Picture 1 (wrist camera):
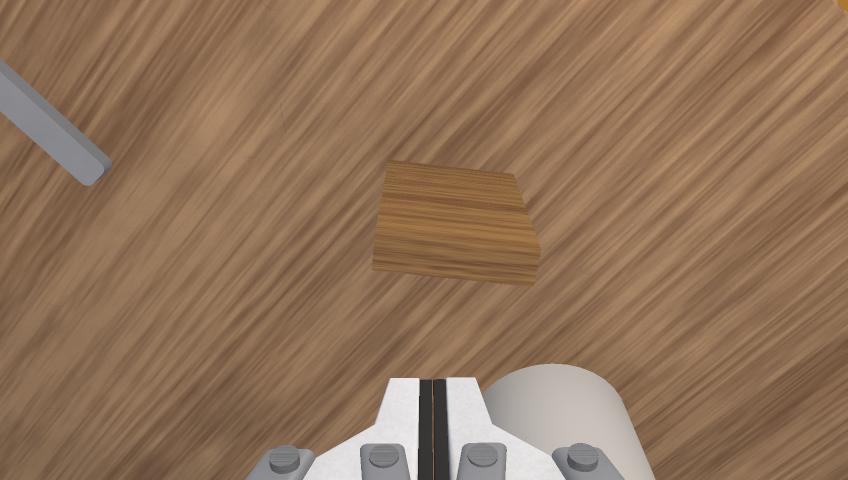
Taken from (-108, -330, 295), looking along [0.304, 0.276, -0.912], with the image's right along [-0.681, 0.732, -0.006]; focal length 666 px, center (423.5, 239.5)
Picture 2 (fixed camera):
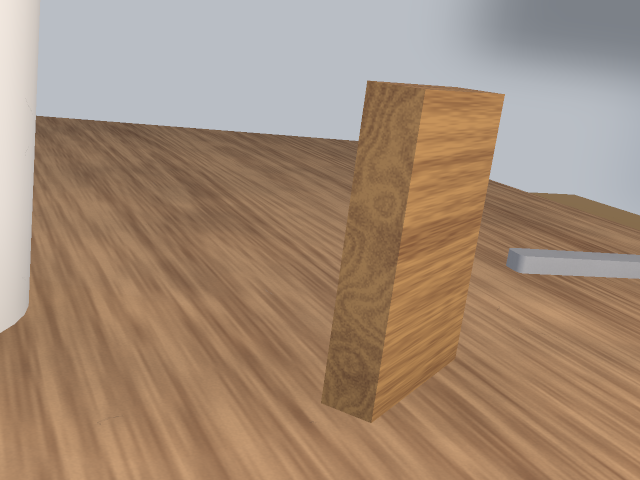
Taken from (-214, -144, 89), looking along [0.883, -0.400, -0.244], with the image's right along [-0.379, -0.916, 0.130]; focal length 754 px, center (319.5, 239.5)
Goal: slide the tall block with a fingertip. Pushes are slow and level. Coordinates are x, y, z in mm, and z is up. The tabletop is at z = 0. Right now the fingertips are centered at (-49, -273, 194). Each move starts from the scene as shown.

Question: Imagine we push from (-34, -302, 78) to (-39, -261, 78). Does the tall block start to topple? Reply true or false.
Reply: true

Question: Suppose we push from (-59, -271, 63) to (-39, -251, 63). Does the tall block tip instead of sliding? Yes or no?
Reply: Yes

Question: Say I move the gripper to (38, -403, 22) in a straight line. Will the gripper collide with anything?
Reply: No
